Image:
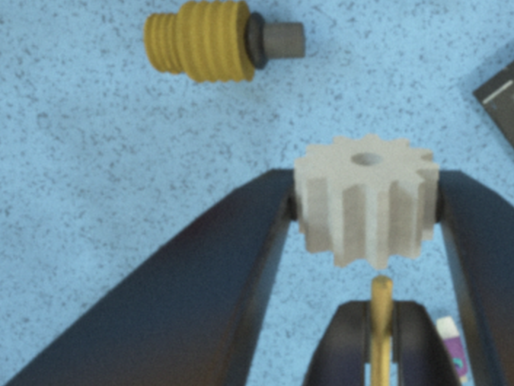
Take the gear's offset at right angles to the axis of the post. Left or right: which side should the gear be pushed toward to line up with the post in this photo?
right
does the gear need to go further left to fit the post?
no
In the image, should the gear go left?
No
